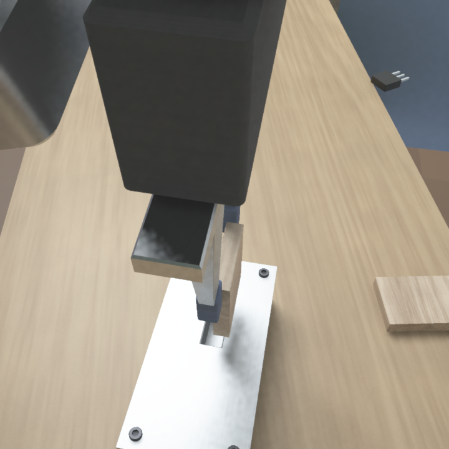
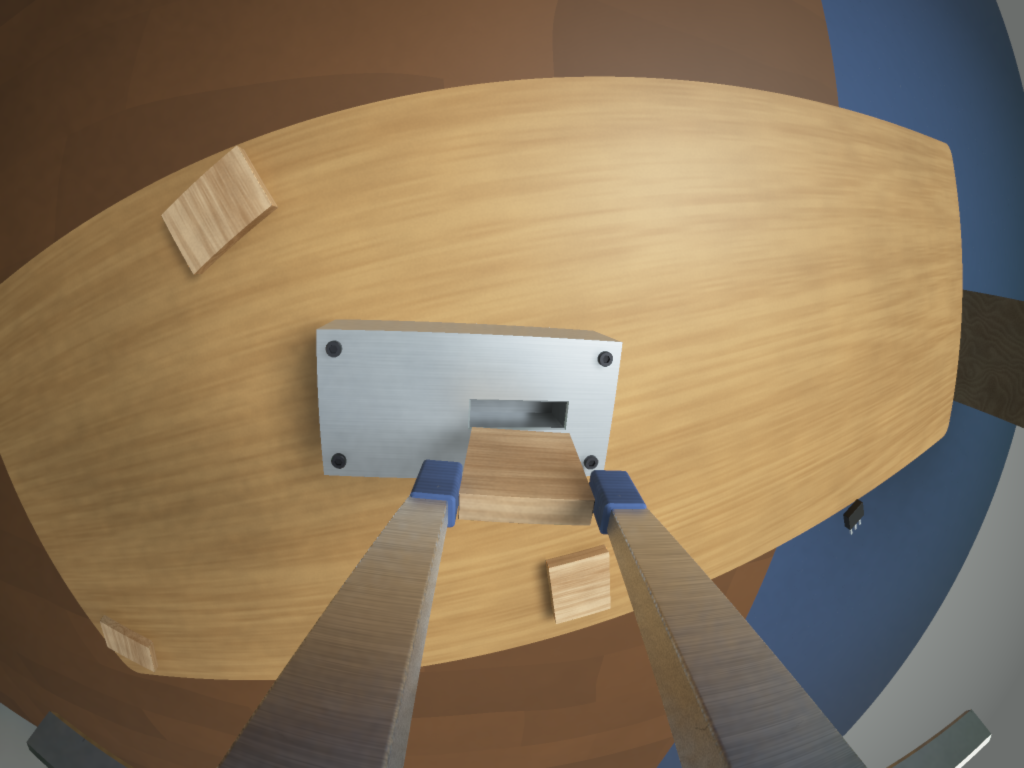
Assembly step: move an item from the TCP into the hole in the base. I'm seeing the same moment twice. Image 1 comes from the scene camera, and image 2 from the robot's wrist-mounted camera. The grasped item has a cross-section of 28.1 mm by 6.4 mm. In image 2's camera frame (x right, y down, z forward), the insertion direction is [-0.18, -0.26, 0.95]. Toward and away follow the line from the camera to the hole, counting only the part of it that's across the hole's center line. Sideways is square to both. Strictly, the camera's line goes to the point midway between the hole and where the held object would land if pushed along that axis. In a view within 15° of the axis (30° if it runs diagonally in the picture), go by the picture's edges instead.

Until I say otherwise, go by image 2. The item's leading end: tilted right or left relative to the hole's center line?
right

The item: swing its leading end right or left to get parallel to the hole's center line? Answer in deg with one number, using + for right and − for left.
-8.2

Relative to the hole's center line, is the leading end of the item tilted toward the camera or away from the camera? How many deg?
4.4 deg away

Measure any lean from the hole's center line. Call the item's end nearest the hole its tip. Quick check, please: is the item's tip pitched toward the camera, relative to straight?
No

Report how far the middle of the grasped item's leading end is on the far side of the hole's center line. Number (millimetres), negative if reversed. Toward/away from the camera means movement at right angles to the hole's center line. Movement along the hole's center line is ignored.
3
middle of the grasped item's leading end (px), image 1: (227, 304)
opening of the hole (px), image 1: (217, 314)
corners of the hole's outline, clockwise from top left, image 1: (214, 285), (233, 288), (221, 346), (200, 343)
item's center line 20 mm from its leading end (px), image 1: (227, 280)
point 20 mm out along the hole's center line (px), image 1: (218, 285)
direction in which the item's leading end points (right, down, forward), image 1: [0.00, 0.57, 0.82]
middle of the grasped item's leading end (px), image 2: (520, 440)
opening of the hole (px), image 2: (519, 415)
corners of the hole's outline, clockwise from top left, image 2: (470, 400), (567, 402), (564, 428), (469, 427)
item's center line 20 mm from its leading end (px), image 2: (522, 471)
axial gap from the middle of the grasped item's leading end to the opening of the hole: 10 mm
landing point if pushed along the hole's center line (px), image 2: (513, 427)
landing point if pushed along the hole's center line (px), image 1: (227, 318)

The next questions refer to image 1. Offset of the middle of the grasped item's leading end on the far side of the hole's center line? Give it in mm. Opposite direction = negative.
-2

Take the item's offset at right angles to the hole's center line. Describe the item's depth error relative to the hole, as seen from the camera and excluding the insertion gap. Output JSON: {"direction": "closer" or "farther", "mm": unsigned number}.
{"direction": "closer", "mm": 2}
